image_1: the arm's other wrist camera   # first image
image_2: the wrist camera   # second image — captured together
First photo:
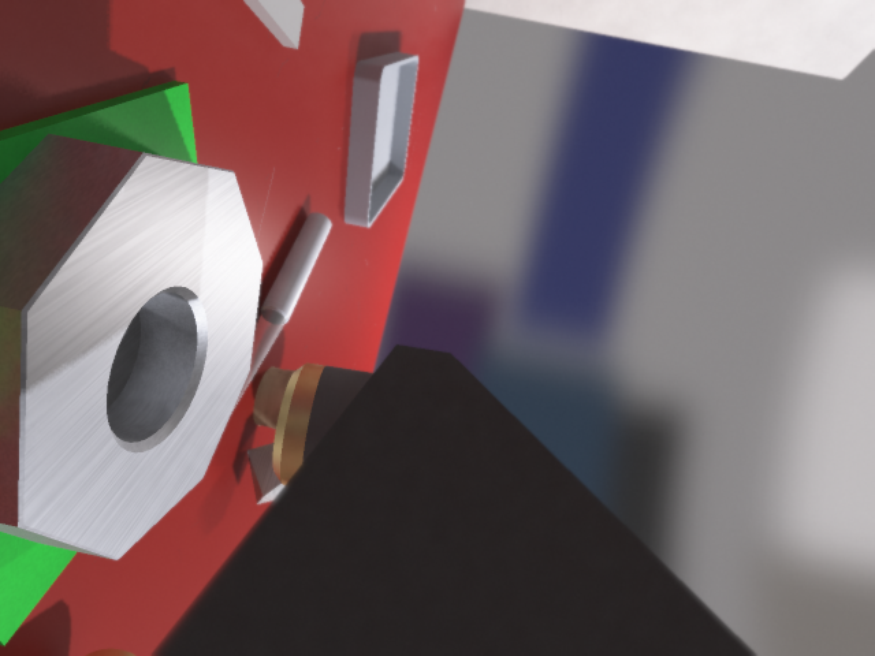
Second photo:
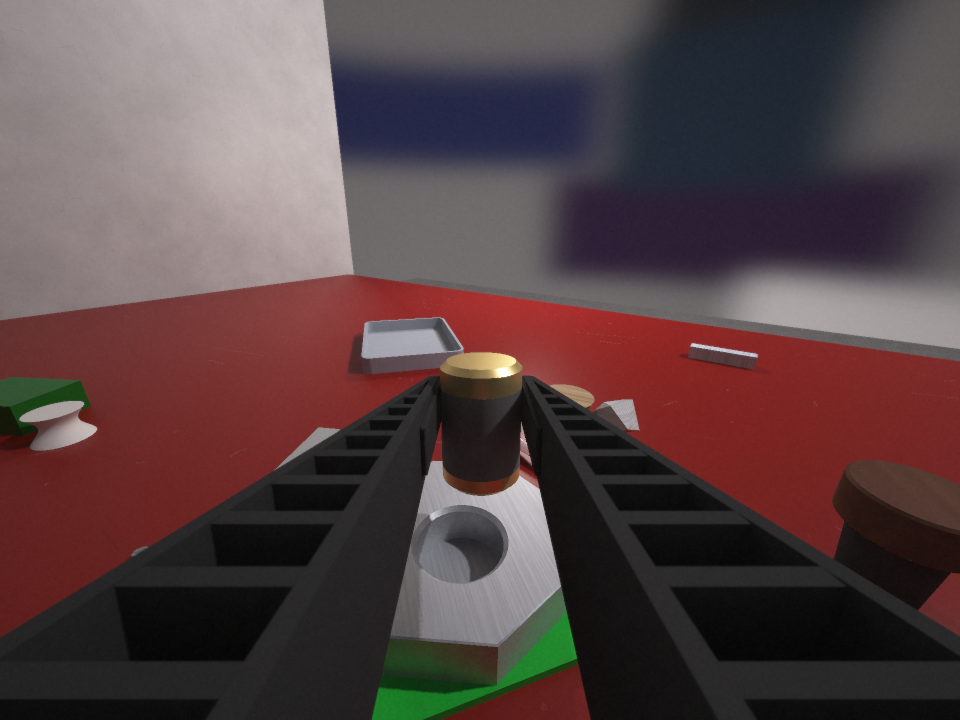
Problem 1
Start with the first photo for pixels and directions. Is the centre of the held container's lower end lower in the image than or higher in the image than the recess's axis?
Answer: lower
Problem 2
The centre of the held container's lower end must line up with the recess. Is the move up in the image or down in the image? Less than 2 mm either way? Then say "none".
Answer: up
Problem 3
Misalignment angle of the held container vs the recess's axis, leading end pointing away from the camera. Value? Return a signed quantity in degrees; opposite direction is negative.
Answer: -6
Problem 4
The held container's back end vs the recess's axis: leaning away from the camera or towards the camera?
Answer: away
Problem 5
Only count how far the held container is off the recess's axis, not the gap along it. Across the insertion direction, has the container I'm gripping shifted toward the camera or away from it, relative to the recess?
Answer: It has shifted away from the camera.
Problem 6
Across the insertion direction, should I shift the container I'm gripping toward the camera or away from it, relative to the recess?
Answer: I should shift it toward the camera.
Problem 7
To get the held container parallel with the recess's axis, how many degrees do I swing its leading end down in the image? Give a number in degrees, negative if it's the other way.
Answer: -4
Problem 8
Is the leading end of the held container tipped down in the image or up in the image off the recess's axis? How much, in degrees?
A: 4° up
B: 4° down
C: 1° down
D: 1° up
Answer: B
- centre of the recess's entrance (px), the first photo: (165, 368)
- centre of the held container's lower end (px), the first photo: (287, 421)
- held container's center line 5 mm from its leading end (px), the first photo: (310, 424)
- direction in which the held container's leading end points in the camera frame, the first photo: [-0.98, -0.16, -0.09]
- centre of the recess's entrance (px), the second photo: (460, 539)
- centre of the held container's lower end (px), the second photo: (481, 476)
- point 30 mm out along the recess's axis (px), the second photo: (459, 470)
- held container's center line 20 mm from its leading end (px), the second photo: (481, 422)
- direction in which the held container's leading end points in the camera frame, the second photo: [0.00, 0.97, 0.24]
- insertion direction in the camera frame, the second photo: [-0.01, 0.94, 0.35]
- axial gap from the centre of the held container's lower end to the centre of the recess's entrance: 26.1 mm
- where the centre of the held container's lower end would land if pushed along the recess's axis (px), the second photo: (480, 535)
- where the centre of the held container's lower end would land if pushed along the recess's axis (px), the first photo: (169, 396)
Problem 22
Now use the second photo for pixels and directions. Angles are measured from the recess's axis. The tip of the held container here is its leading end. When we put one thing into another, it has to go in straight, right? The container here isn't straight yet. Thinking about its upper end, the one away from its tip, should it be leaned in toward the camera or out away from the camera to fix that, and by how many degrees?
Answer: In toward the camera, 7 degrees.
